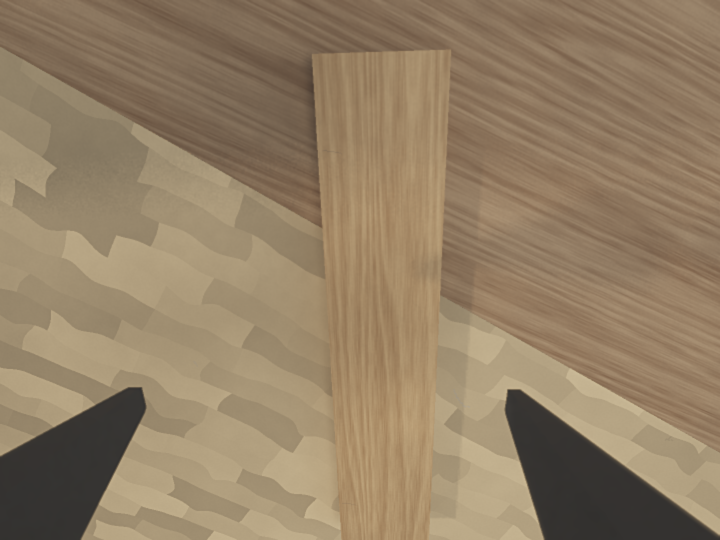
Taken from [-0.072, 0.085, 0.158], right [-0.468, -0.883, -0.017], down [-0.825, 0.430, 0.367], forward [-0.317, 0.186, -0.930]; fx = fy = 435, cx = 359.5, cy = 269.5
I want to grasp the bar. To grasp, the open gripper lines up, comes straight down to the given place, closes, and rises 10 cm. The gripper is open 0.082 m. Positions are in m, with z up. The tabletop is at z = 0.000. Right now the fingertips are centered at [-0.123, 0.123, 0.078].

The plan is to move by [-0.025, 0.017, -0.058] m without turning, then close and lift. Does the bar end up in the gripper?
No.

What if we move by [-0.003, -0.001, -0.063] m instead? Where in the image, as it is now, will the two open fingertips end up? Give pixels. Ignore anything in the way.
[234, 290] and [460, 290]
